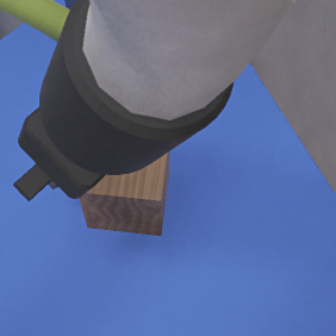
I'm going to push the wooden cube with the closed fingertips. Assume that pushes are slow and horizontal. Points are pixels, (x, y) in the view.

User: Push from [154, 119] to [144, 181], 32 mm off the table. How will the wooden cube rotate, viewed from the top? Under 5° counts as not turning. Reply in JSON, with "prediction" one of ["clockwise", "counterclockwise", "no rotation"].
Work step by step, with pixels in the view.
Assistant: In the view, it goes mostly down.
The center of mass is at [127, 180].
The push's line passes right of the center of mass.
Pushing down, right of the center of mass, turns it clockwise.
Answer: {"prediction": "clockwise"}
